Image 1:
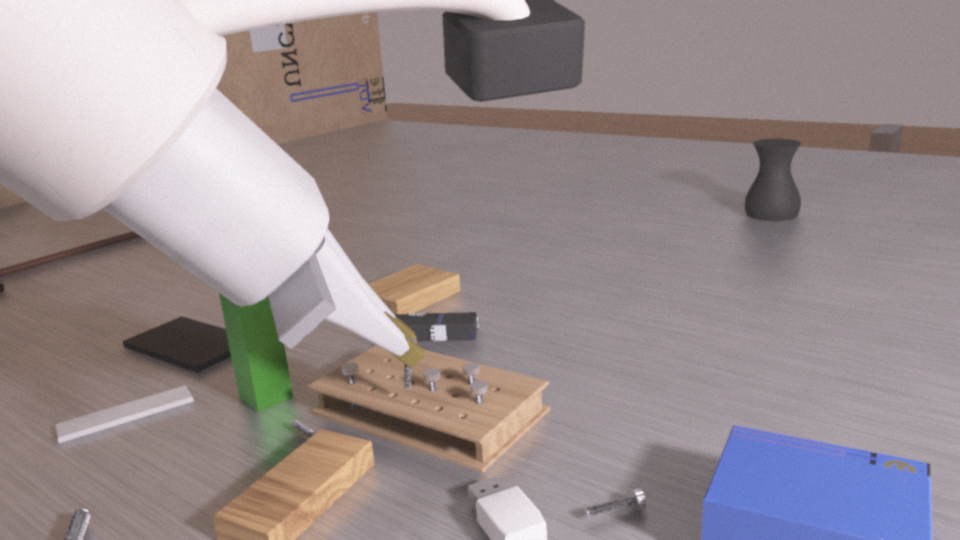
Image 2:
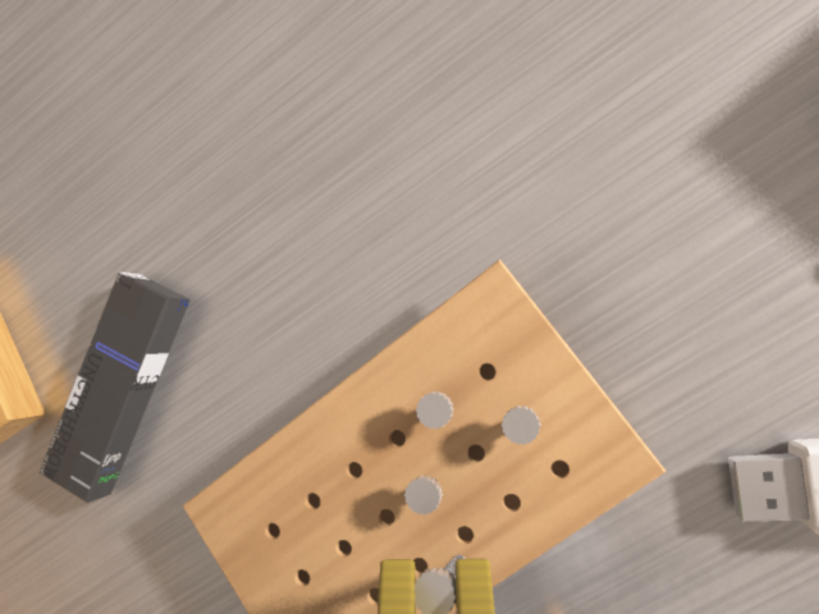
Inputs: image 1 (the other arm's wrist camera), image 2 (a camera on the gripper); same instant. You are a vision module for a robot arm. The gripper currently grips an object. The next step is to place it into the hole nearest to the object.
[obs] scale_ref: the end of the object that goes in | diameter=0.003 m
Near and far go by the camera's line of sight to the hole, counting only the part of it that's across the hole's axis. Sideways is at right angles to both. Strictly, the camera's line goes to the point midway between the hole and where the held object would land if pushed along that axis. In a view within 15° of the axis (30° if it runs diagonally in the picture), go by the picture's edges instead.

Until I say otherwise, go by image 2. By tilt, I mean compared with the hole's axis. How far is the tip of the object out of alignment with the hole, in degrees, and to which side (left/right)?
5 degrees, right

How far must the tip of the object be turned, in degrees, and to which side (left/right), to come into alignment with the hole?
5 degrees, left

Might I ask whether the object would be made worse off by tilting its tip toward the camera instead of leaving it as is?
No

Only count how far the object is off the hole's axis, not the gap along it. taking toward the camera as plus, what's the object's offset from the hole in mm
-3 mm

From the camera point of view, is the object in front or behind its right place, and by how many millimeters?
Behind, 3 mm

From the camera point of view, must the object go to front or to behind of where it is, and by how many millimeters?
To front, 3 mm
